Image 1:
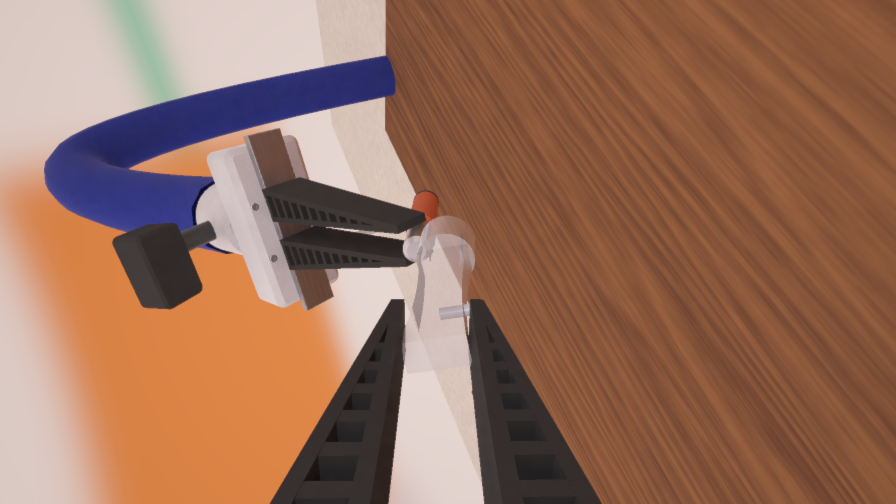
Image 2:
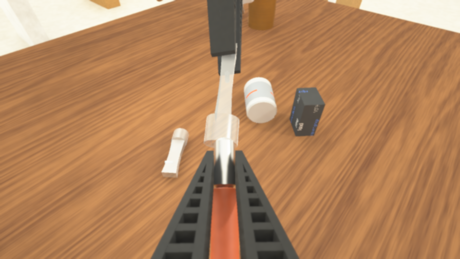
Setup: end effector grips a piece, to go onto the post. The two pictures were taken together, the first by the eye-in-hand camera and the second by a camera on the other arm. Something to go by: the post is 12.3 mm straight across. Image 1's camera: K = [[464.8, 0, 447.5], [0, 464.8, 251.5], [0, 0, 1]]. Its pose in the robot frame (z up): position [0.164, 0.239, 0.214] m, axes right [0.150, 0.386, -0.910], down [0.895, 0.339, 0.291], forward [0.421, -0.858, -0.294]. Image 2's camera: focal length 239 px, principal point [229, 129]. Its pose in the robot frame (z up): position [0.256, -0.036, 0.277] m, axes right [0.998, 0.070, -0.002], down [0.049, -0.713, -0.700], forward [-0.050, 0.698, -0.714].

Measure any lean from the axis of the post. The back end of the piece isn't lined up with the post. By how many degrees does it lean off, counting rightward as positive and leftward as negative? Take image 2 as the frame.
+5°
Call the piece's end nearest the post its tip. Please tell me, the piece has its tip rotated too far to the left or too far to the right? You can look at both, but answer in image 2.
Too far to the left.
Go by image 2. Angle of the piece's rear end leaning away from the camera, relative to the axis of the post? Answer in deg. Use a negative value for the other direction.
-3
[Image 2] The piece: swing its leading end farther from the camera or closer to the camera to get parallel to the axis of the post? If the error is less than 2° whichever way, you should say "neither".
Closer
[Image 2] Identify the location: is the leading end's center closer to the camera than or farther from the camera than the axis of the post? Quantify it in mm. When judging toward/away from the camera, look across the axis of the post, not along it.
Farther, 14.2 mm
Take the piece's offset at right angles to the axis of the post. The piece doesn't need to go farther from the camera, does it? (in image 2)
No, it doesn't.
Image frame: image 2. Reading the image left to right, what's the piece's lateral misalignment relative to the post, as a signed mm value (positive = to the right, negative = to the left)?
-2.4 mm
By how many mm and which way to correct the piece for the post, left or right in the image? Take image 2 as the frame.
2.4 mm right
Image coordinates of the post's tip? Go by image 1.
[416, 250]
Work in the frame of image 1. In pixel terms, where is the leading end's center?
[447, 240]
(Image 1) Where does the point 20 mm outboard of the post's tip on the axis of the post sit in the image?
[412, 268]
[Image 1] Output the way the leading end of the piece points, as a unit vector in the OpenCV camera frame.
[0.04, -0.44, 0.89]
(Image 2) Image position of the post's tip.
[224, 139]
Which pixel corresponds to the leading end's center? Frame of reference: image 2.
[220, 144]
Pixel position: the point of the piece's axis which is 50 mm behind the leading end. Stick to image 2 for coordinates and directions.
[226, 79]
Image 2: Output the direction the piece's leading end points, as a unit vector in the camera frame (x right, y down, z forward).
[-0.08, 0.94, -0.32]
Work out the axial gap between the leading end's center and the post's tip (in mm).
1.3 mm
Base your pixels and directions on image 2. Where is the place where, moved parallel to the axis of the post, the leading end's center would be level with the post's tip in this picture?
[220, 146]
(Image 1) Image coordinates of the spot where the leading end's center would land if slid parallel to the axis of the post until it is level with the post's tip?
[447, 239]
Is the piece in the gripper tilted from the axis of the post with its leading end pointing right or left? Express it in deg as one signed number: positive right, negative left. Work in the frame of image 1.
1
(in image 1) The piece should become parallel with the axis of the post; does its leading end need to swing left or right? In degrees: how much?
Left, 1°
